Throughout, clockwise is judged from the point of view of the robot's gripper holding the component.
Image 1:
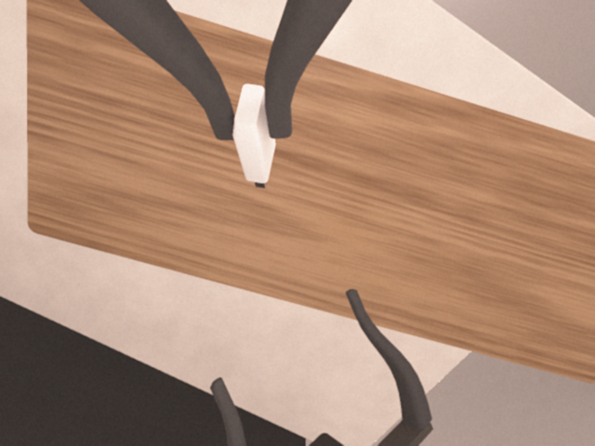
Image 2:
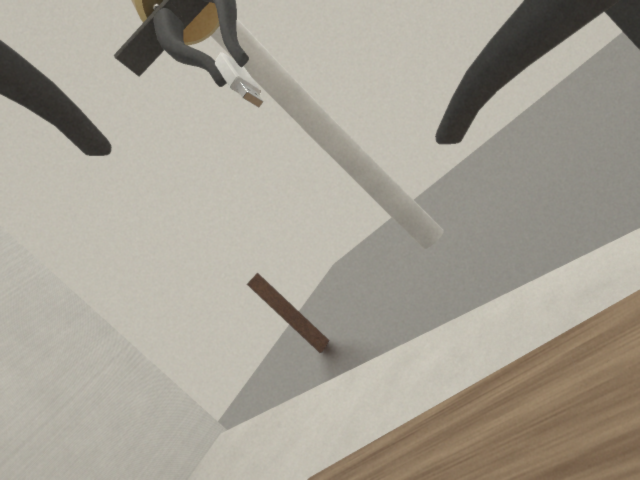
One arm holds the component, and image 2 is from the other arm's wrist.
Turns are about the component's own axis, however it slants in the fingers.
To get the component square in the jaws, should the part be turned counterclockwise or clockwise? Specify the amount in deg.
Counterclockwise, 11.6°
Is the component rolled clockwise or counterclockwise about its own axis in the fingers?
Clockwise
